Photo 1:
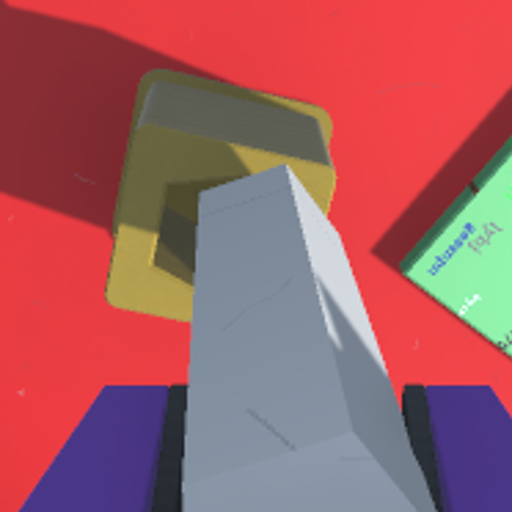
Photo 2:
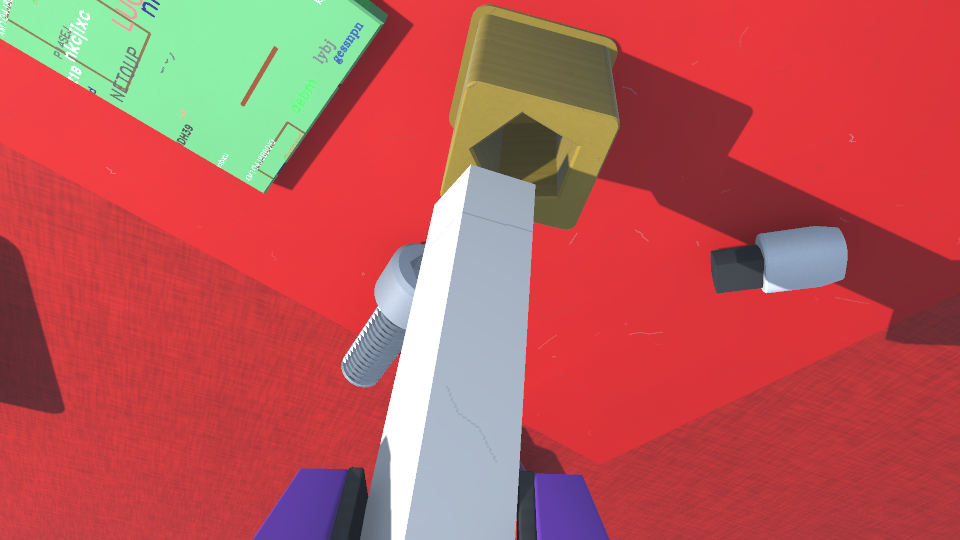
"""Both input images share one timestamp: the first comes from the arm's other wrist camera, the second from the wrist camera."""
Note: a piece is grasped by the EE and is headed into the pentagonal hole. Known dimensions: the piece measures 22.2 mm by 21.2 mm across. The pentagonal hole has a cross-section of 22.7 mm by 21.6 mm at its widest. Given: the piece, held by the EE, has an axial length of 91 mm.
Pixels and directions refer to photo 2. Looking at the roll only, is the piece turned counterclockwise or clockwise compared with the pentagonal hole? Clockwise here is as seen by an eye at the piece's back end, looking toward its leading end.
counterclockwise

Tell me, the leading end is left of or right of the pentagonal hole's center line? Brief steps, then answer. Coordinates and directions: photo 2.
Leading end at (489, 207), pentagonal hole at (525, 162)
Gap along the axis ≈ 11.1 mm
Pushed straight in, it lands at (492, 177)
Its miss has a component of 31.0 px left
Scale that way ≈ 4.51 px/mm
Offset = 31.0 / 4.51 = 6.9 mm
Answer: left

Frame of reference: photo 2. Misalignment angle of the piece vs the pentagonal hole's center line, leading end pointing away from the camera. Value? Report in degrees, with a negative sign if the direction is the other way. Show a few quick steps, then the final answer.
If it were straight, the piece would be seen about 38° from end-on
It's seen about 41° from end-on
Its back end leans 41 - 38 = 3° away from the camera, so its leading end points towards the camera
Answer: -3

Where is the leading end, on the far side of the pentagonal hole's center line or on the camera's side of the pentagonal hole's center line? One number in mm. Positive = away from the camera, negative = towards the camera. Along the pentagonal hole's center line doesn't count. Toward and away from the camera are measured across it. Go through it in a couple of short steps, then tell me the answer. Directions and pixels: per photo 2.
Photo 2: leading end at (489, 207), pentagonal hole at (525, 162)
Photo 1: leading end at (262, 235), pentagonal hole at (218, 238)
Let g be the gap along the axis, d the offset away from photo 2's camera, and s the offset to the right in photo 2
s ≈ -6.9 mm
In photo 2 it looks 9.7 mm out along the axis: 0.56 g + 0.83 d + 0.04 s = 9.7
In photo 1 it looks -0.8 mm out along the axis: 0.33 g - 0.95 d + 0.02 s = -0.8
Solving: g = 11.1 mm, d = 4.5 mm
Answer: 4.5

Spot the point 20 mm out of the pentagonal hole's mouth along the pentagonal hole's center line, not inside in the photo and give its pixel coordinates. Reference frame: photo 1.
(216, 283)

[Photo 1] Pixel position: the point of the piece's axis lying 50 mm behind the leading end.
(279, 360)

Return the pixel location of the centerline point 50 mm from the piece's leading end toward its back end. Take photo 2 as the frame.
(461, 415)

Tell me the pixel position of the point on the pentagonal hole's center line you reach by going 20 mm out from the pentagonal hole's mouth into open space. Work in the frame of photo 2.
(521, 220)

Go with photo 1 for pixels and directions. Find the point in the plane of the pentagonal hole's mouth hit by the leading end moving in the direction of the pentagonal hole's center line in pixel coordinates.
(261, 213)
